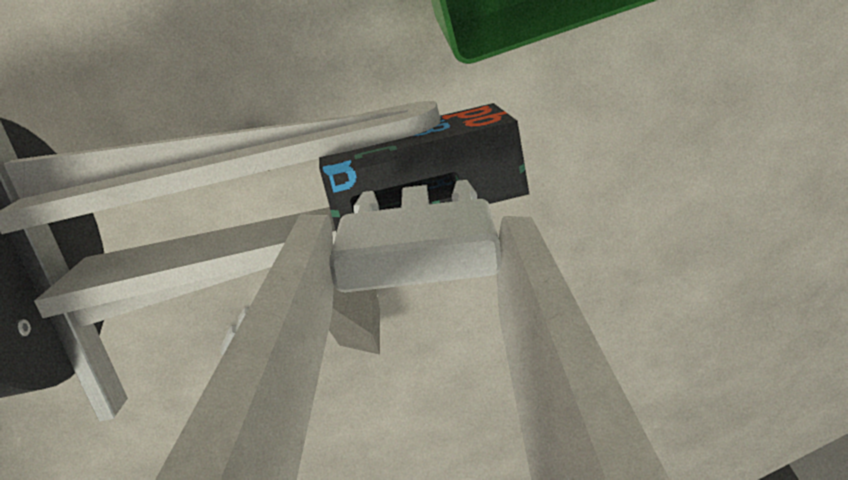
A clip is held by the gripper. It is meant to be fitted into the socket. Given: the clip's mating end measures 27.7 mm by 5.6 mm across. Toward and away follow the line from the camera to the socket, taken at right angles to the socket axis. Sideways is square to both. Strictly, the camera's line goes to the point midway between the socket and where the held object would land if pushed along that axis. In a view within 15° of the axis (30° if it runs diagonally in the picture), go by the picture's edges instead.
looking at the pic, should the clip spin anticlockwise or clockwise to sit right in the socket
anticlockwise
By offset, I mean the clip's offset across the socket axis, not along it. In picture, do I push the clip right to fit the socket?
No
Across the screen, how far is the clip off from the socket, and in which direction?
2.1 mm to the right
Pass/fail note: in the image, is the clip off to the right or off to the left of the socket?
Off to the right
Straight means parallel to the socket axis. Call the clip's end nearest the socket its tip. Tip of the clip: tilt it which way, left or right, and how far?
7° to the left
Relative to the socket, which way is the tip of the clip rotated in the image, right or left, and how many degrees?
Right, 7 degrees
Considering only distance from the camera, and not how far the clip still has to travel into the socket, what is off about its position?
It is too close to the camera
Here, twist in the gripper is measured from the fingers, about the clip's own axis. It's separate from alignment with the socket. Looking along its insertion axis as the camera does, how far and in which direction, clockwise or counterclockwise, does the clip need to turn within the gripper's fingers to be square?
It needs to turn 8° clockwise in the fingers.
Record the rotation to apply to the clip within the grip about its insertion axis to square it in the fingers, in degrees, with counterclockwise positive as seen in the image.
-8°
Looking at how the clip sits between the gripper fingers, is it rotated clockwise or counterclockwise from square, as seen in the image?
Counterclockwise
